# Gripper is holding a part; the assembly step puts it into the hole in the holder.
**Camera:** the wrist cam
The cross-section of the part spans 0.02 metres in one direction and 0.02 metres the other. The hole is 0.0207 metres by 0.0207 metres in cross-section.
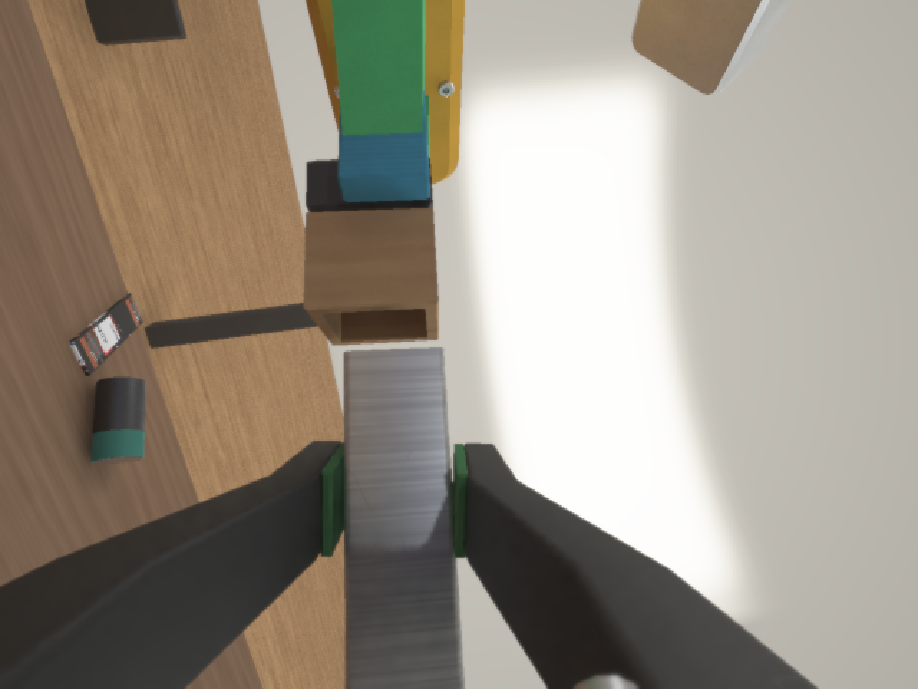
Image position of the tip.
(395, 361)
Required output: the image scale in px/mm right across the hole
4.6
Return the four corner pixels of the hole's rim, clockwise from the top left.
(320, 313), (425, 308), (427, 337), (341, 342)
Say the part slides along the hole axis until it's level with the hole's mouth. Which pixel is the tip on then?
(393, 327)
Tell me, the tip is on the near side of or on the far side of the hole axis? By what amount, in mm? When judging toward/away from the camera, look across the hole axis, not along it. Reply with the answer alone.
far side, 0.6 mm
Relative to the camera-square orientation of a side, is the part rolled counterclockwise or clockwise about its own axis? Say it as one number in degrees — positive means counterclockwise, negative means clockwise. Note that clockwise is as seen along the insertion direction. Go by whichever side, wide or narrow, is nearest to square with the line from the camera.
0
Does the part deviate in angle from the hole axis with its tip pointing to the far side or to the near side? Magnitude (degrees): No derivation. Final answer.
0 deg
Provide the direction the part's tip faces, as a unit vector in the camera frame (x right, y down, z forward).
[-0.07, -0.96, 0.27]
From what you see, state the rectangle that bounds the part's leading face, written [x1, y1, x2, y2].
[342, 347, 444, 373]
